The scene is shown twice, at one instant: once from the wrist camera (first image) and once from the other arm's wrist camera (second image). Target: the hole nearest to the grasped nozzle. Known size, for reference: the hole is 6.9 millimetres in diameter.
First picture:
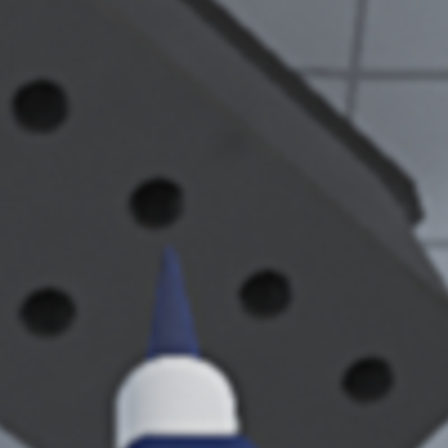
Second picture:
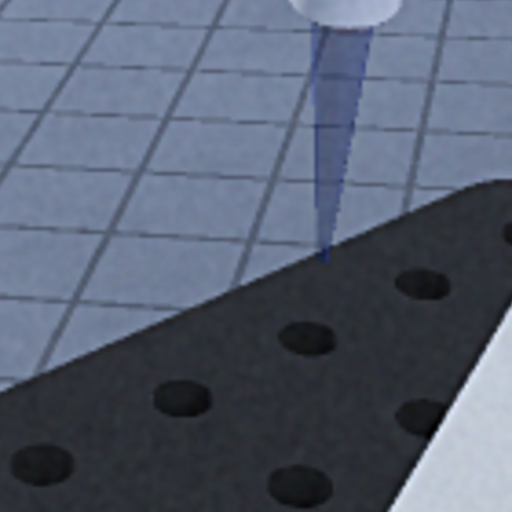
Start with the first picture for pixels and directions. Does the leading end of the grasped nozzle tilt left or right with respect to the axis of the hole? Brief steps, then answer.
Leading end at (169, 250)
30 mm back along its center line: (174, 384)
If it were straight, that would be at (218, 382)
The difference has a component of 41.4 px left
At about 10.03 px/mm, that's 41.4 / 10.03 = 4.1 mm
Its back end leans asin(4.1 / 30) = 8° that way, so its leading end points right
Final answer: Right
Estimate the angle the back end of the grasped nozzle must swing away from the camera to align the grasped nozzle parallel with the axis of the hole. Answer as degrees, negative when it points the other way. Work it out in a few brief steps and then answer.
If it were straight, the grasped nozzle would be seen about 28° from end-on
It's seen about 26° from end-on
Its back end leans 28 - 26 = 2° toward the camera, so its leading end points away from the camera
Final answer: 2
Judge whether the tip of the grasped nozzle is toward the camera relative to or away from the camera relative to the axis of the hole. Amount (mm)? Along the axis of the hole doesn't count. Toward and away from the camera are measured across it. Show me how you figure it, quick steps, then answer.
The first picture: leading end at (169, 250), hole at (156, 204)
The second picture: leading end at (322, 259), hole at (308, 338)
Let g be the gap along the axis, d the offset away from the first picture's camera, and s the offset to the right in the first picture
s ≈ -0.6 mm
In the first picture it looks 5.5 mm out along the axis: 0.45 g + 0.89 d = 5.5
In the second picture it looks 8.9 mm out along the axis: 0.82 g + 0.18 d + 0.54 s = 8.9
Solving: g = 11.1 mm, d = 0.6 mm
Final answer: Away, 0.6 mm
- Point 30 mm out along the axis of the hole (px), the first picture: (201, 324)
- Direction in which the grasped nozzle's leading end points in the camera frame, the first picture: [-0.02, -0.41, 0.91]
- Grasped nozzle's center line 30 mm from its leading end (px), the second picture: (341, 35)
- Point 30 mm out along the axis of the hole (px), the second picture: (328, 106)
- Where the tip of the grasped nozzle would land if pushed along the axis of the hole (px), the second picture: (315, 340)
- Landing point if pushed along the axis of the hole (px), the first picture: (153, 209)
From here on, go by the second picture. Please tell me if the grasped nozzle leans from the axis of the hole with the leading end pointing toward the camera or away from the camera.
Away
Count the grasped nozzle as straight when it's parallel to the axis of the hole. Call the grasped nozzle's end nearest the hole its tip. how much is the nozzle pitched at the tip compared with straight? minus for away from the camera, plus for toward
-8°
